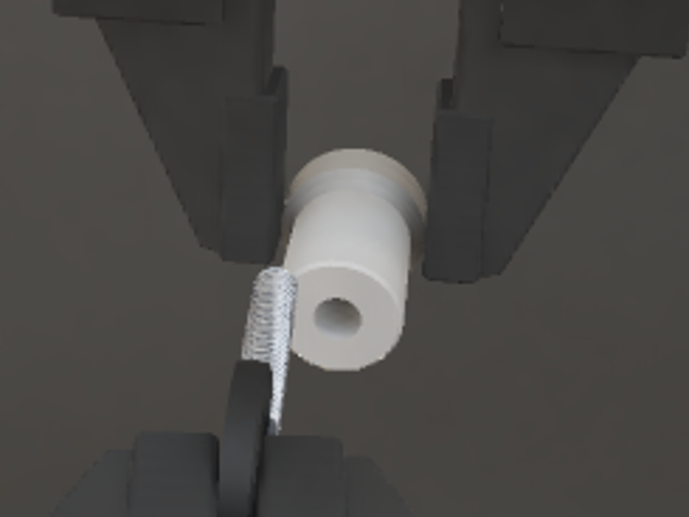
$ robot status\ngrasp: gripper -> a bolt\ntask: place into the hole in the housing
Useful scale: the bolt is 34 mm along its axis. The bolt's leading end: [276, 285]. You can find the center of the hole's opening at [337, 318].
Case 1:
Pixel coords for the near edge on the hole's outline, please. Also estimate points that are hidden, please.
[341, 298]
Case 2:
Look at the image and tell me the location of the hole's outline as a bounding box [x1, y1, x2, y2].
[313, 298, 361, 339]
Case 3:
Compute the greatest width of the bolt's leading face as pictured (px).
45 px
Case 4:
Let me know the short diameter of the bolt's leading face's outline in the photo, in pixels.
38 px
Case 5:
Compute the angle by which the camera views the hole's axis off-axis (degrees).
33 degrees
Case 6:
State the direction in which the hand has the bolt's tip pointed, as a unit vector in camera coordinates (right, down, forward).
[0.12, -0.44, 0.89]
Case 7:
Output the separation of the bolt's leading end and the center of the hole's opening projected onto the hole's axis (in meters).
0.011 m
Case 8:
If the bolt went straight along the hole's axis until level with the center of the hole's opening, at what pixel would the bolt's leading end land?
[291, 225]
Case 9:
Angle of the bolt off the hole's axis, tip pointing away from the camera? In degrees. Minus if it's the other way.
0
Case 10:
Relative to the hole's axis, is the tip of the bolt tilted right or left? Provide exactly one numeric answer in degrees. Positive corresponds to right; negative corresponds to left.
-3
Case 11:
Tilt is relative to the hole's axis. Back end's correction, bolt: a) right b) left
b
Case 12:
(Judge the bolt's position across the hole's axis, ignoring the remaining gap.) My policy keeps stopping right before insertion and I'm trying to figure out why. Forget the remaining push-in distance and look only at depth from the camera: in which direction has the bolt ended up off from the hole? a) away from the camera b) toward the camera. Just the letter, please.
b
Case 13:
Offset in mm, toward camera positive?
9 mm
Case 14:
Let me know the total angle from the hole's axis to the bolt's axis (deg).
3 degrees
